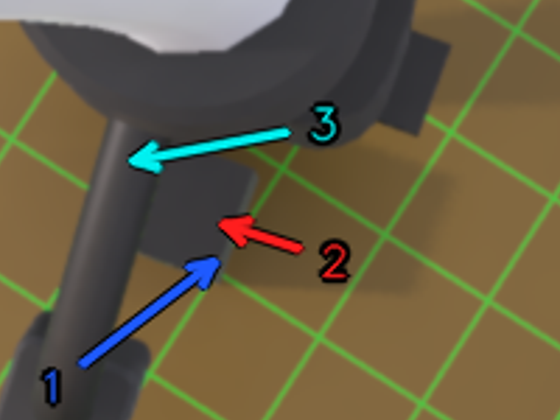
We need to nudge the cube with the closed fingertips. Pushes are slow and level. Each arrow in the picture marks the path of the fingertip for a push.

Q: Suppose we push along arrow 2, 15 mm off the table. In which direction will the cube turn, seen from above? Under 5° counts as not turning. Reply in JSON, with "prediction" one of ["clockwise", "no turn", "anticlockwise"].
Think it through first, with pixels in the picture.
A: The push goes from (298, 248) to (224, 224).
In the picture, it goes mostly left.
The center of mass is at (182, 208).
The push's line passes through the center of mass.
Pushing left, through the center of mass, slides it with almost no turn.
Answer: {"prediction": "no turn"}
